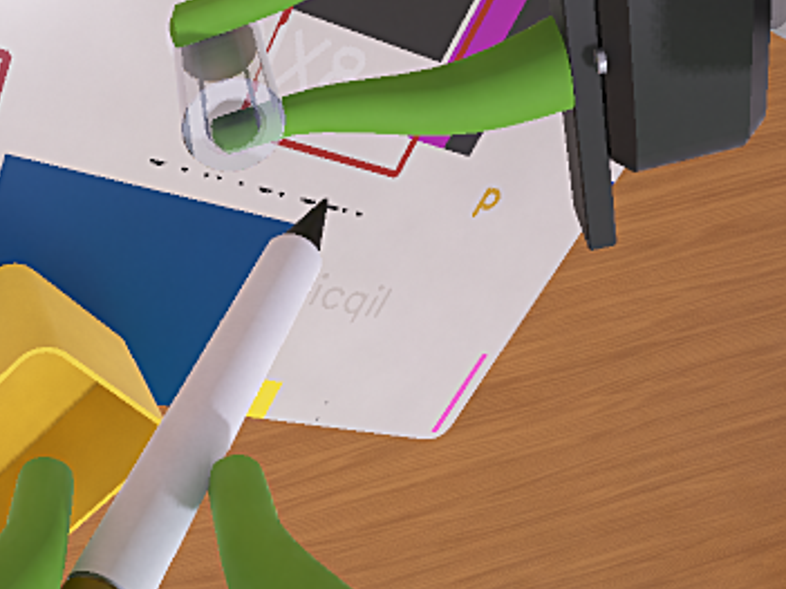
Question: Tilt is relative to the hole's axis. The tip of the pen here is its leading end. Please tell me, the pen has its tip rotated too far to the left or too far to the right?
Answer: Too far to the right.
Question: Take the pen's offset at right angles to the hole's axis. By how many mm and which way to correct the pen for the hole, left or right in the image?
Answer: 14 mm left
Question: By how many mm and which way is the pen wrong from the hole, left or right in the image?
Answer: 14 mm right
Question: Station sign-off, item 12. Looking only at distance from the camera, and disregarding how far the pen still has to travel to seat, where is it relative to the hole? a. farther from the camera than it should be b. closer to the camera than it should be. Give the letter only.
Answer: a
